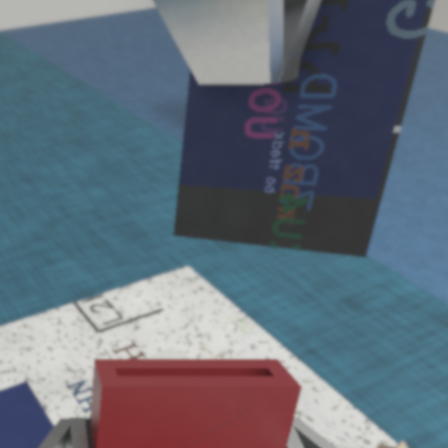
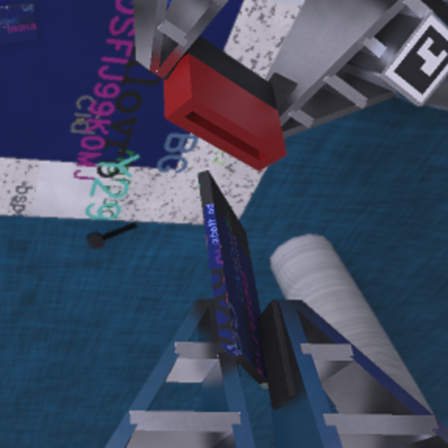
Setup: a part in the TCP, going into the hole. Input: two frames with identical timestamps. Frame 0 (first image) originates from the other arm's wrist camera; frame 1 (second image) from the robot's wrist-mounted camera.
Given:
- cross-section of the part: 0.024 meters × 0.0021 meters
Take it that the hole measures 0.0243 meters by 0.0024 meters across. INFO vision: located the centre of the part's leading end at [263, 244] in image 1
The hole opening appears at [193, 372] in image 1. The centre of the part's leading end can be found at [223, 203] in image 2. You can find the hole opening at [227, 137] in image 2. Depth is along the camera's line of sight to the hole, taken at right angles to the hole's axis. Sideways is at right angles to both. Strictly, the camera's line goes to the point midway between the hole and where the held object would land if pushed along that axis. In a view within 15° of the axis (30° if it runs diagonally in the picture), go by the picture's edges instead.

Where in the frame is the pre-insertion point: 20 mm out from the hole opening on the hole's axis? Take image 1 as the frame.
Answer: [212, 251]

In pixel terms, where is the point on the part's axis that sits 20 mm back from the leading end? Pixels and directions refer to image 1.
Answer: [291, 88]

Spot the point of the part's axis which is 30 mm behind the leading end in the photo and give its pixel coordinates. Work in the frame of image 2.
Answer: [247, 356]

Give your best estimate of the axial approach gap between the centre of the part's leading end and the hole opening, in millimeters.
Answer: 21.6 mm

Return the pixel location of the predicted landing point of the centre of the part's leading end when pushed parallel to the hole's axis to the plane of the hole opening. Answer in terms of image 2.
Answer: [214, 121]

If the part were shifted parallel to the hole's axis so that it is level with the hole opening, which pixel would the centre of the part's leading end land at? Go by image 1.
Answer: [236, 378]

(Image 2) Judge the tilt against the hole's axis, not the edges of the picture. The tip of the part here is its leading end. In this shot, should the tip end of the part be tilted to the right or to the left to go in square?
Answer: It should be tilted to the right.

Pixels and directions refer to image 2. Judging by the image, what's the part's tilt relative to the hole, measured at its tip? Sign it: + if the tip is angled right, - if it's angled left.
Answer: -2°

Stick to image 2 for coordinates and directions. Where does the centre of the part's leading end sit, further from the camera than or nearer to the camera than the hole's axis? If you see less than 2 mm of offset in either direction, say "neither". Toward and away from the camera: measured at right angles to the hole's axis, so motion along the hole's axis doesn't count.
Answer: Nearer

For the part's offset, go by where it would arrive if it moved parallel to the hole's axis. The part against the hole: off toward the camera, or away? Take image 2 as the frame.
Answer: toward the camera

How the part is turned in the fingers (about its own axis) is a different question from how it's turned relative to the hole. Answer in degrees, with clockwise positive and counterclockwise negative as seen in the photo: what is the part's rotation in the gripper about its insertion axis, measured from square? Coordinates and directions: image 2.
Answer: -29°

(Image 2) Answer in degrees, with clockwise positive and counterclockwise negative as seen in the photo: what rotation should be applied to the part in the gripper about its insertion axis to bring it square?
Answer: +29°

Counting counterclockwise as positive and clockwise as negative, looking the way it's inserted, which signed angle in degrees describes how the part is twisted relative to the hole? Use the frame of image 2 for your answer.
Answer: -26°

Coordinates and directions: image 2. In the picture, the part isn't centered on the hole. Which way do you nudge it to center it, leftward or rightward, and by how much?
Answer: Rightward, 2.5 mm

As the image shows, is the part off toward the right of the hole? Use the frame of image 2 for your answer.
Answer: No
